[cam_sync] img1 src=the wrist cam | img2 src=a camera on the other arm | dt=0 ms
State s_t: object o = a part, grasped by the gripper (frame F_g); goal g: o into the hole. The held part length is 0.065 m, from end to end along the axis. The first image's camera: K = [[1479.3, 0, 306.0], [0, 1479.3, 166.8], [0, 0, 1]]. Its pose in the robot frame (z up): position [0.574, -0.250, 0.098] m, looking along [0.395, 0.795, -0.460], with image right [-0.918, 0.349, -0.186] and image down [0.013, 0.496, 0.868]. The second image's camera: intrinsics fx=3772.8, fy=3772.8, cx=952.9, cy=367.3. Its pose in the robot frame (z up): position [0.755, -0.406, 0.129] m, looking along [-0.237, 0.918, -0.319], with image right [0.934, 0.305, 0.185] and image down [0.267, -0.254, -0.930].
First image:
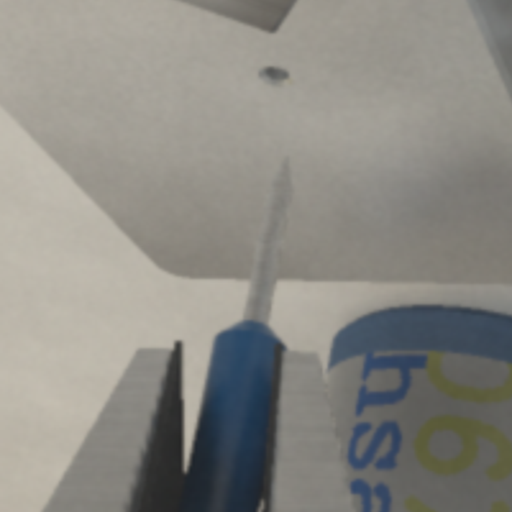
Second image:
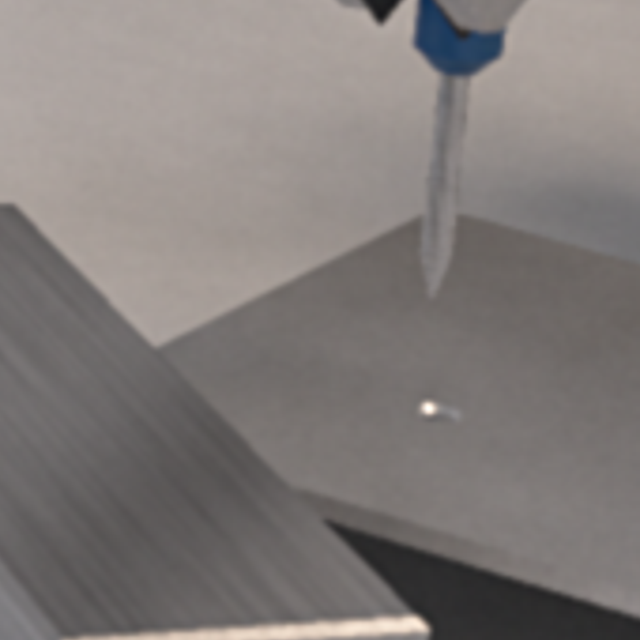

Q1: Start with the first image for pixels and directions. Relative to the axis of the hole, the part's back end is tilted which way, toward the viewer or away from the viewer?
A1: Toward

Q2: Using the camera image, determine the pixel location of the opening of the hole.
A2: [275, 76]

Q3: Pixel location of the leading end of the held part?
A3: [287, 156]

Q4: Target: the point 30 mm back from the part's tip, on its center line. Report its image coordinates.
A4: [235, 424]

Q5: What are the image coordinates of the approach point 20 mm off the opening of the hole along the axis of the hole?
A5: [237, 240]

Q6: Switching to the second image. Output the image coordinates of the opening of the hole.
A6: [439, 413]

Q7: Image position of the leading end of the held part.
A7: [431, 297]

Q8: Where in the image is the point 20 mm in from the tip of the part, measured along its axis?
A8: [455, 68]

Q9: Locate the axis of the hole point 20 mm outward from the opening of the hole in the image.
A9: [473, 189]

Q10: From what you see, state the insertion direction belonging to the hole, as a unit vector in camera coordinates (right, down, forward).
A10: [-0.18, 0.93, 0.32]

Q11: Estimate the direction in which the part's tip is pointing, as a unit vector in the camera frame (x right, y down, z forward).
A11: [-0.15, 0.93, 0.32]

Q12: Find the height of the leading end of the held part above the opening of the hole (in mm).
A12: 9.4 mm

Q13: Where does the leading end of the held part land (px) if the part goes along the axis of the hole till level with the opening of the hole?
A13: [415, 400]

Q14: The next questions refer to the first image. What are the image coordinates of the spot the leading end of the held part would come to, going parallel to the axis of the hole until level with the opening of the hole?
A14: [303, 82]
